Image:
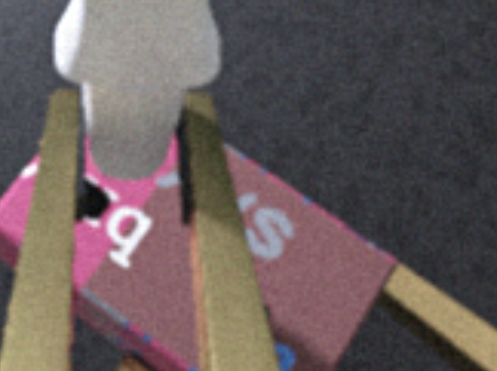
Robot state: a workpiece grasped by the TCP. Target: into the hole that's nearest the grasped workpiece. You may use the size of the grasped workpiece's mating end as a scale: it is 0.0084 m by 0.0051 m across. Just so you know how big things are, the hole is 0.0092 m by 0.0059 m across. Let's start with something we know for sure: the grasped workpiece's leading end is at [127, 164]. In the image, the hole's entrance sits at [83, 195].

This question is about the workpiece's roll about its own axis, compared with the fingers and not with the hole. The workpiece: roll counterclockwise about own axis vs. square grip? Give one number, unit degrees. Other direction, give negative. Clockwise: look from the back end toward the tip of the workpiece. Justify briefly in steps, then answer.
Across its tip, its midline runs from [100, 164] to [153, 165]
Square in the fingers, that would run from [100, 164] to [153, 165]
So it's rolled about 0°
=> 0
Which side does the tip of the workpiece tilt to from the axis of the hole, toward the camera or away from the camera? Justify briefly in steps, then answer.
If it were straight, the workpiece would be seen about 21° from end-on
It's seen about 26° from end-on
Its back end leans 26 - 21 = 5° away from the camera, so its tip points toward the camera
=> Toward
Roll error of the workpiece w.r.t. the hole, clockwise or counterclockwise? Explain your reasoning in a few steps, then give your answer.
Across its tip, its midline runs from [100, 164] to [153, 165]
Matched to the hole, that would run from [105, 150] to [149, 179]
So it's rolled about 35° counterclockwise
=> Counterclockwise
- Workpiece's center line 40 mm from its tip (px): [141, 17]
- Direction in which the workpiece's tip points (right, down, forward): [-0.03, 0.53, 0.85]
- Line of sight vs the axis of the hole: 19°
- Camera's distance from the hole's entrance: 17.6 cm
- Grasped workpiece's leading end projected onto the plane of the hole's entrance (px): [117, 200]
